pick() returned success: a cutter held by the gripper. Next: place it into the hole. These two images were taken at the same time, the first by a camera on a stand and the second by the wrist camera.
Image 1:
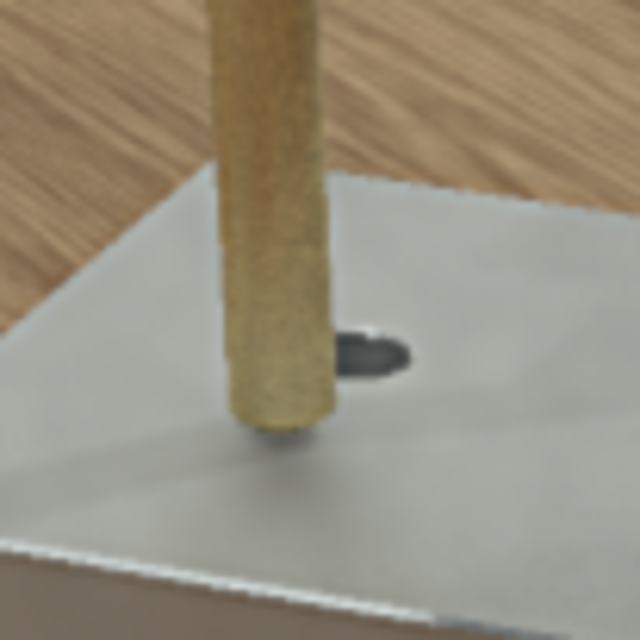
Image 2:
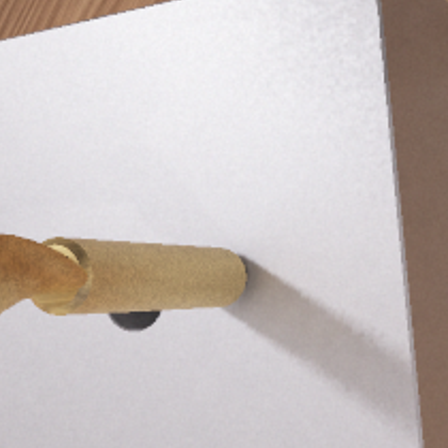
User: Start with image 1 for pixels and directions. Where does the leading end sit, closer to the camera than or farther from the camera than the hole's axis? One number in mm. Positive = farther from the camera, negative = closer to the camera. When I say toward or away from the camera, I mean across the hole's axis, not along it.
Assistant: -15
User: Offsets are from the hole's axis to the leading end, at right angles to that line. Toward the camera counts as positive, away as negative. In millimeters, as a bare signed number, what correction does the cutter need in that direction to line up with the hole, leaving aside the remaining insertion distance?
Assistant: -15
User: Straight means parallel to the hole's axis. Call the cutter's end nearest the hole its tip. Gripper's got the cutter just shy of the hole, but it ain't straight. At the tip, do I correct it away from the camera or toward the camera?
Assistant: Toward
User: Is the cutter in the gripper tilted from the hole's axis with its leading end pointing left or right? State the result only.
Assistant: Right
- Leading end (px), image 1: (282, 413)
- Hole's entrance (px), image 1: (347, 354)
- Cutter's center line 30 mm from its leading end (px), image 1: (265, 56)
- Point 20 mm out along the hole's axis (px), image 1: (348, 116)
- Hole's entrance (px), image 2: (133, 295)
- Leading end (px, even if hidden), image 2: (221, 277)
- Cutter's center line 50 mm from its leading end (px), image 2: (7, 275)
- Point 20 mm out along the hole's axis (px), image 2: (46, 296)
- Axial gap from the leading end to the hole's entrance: 1 mm
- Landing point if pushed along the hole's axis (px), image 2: (226, 277)
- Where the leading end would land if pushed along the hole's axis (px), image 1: (282, 429)
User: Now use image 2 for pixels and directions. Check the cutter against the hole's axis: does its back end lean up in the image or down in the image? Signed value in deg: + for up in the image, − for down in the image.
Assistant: 0
